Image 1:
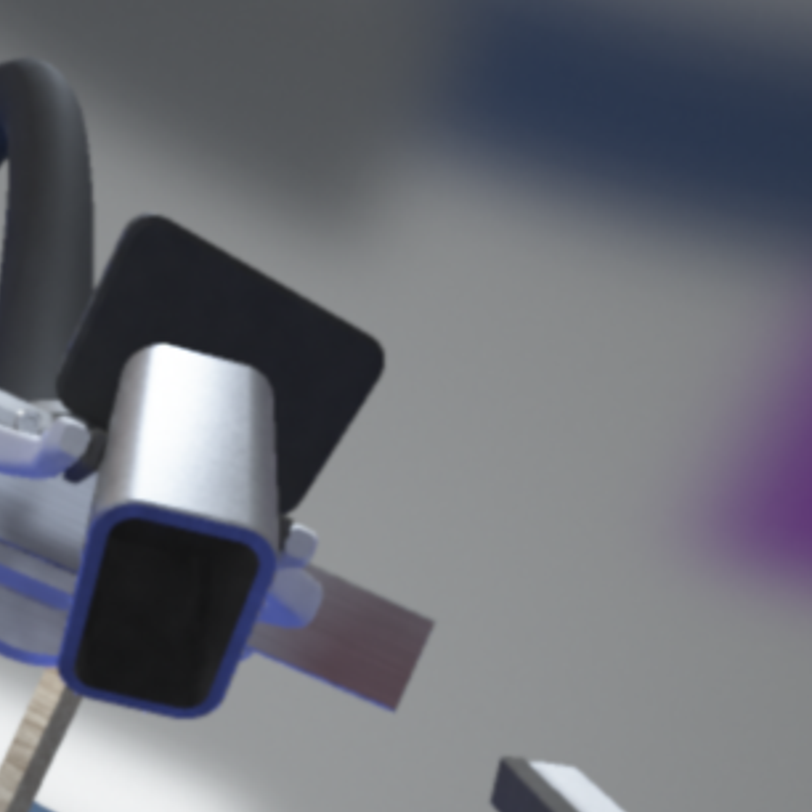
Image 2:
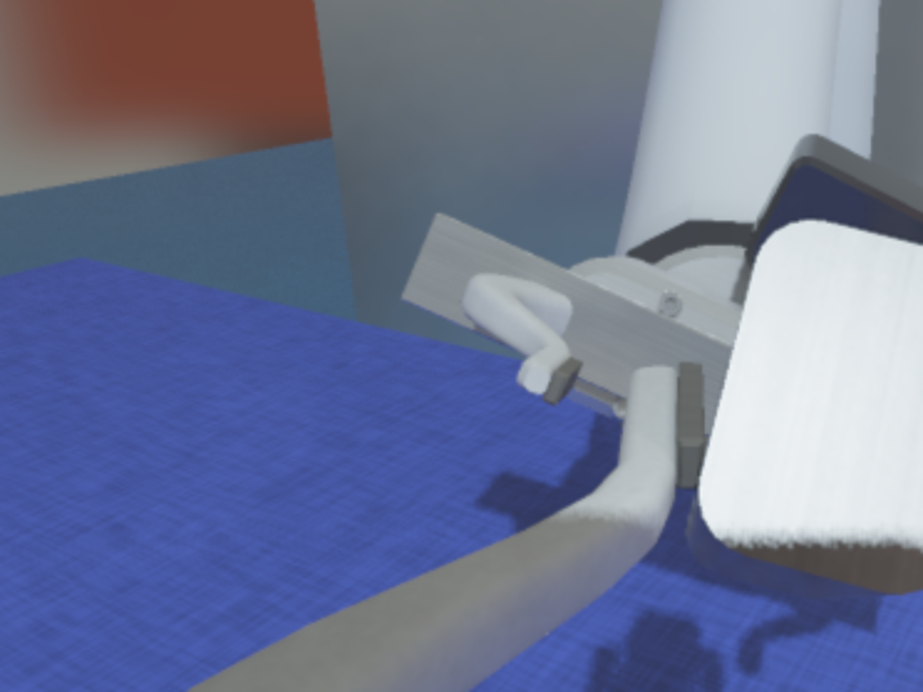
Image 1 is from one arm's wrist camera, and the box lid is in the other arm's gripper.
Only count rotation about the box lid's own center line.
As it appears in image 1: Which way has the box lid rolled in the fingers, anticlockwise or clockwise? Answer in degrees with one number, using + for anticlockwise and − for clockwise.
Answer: 12

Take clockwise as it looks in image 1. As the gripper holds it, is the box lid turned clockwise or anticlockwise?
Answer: anticlockwise
